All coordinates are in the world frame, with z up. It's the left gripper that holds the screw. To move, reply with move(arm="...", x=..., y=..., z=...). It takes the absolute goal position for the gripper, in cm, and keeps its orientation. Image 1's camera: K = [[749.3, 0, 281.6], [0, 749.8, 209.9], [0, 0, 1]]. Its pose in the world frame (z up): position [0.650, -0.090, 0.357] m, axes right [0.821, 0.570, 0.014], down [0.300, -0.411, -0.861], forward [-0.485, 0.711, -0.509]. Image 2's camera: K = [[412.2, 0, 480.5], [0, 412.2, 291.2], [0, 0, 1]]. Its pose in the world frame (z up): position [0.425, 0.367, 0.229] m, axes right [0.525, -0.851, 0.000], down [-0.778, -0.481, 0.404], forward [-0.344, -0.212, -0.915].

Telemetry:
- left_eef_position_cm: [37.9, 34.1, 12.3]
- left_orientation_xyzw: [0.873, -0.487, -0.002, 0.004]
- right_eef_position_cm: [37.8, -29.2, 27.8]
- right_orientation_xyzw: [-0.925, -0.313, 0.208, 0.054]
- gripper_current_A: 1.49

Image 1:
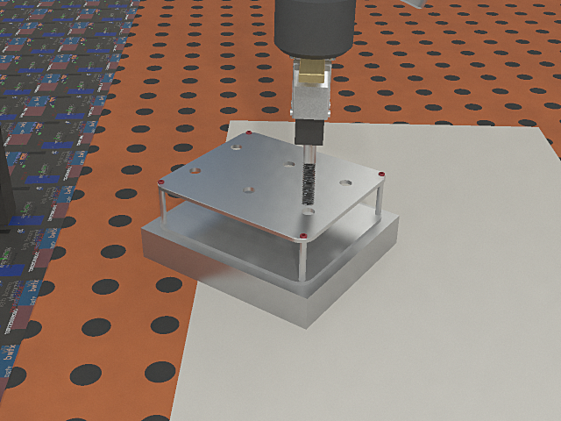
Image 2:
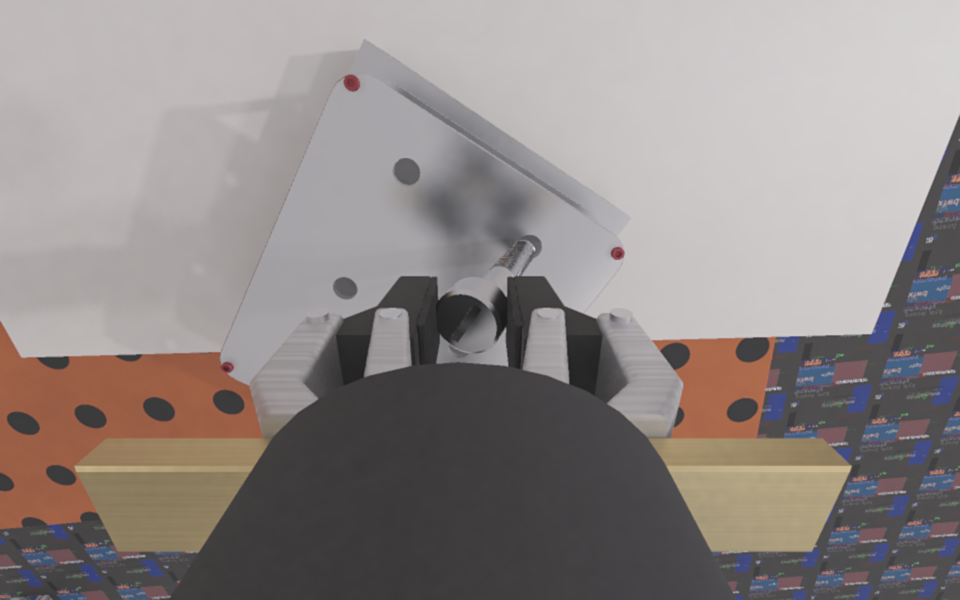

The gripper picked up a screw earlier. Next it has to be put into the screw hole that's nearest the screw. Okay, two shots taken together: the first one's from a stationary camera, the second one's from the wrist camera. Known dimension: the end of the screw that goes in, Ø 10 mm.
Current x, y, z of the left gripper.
[37.9, 34.1, 12.3]
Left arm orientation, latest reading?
[0.873, -0.487, -0.002, 0.004]
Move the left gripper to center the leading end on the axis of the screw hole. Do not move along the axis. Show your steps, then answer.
Now at [37.9, 34.1, 12.3]
Move by [0.2, -0.2, 0.0]
x: 37.9 + 0.2 = 38.1
y: 34.1 - 0.2 = 33.9
z: 12.3 + 0.0 = 12.3
Final answer: move(arm="left", x=38.1, y=33.9, z=12.3)
